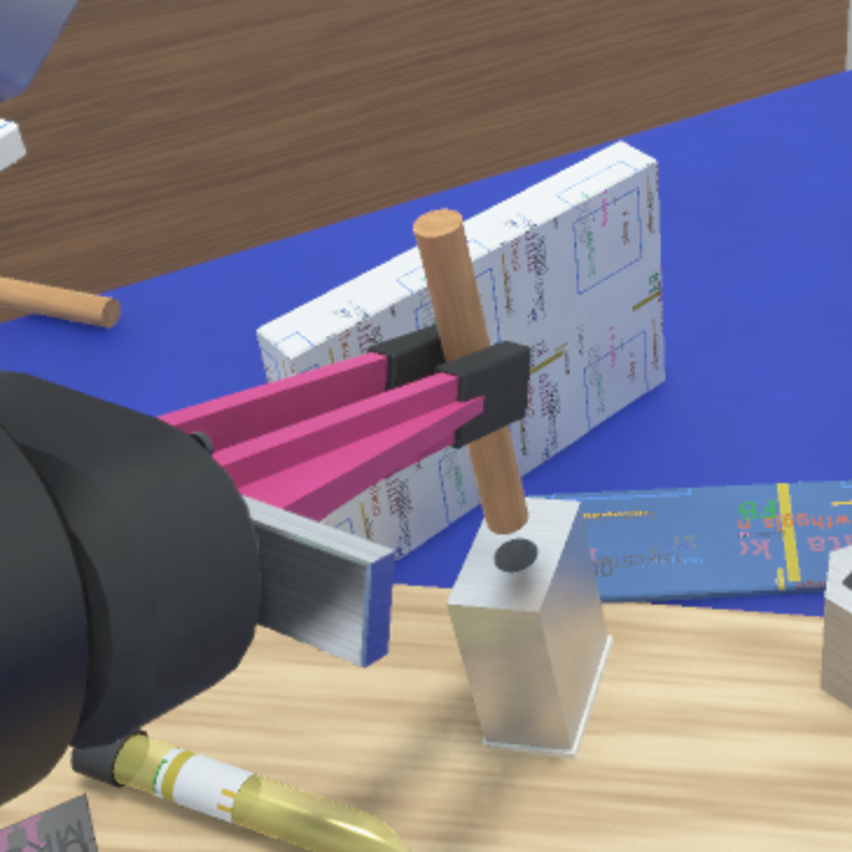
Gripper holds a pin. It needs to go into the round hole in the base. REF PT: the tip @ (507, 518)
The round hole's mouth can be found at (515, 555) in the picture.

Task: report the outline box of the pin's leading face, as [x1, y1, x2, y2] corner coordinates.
[486, 503, 528, 534]

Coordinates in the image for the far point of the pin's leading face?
(504, 504)

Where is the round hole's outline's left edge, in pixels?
(493, 561)

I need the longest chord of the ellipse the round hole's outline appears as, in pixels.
46 px

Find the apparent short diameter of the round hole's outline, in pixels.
32 px

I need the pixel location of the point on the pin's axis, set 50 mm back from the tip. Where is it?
(467, 347)

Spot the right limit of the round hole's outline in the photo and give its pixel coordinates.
(537, 548)

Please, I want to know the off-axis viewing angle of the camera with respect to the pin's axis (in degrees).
46°

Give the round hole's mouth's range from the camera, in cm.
34.6 cm

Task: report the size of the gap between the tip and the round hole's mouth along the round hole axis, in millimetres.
10.2 mm

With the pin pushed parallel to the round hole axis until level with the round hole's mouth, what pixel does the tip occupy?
(515, 550)

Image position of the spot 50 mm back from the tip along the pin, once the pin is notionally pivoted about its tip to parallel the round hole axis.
(466, 348)

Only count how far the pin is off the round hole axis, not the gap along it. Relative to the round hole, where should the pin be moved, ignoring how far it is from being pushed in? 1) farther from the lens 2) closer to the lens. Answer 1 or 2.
2

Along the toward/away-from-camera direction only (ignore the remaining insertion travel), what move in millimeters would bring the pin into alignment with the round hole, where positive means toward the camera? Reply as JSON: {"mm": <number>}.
{"mm": 1.6}
